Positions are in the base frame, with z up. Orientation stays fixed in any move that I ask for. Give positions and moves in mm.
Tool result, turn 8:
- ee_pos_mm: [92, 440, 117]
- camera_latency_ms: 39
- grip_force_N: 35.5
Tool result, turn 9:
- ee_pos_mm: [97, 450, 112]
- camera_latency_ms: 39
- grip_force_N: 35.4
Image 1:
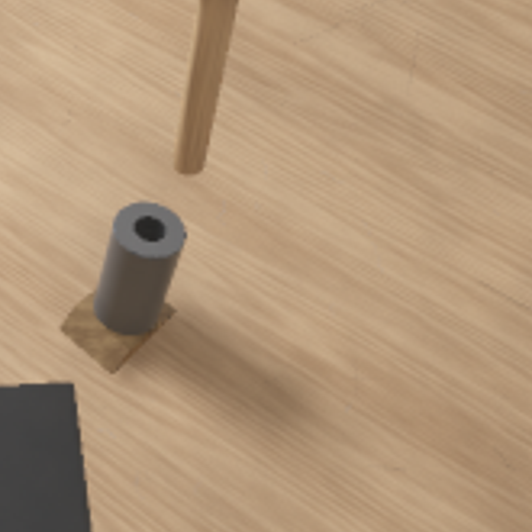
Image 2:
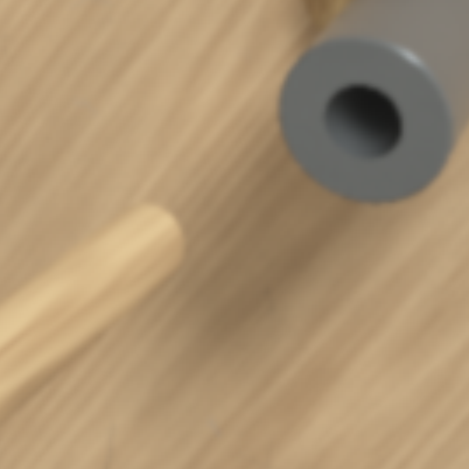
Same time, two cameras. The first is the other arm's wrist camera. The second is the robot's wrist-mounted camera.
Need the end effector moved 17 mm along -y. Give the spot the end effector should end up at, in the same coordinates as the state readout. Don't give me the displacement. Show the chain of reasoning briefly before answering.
Now at [97, 450, 112]
Move by [0, -17, 0]
x: 97 + 0 = 97
y: 450 - 17 = 433
z: 112 + 0 = 112
=> [97, 433, 112]
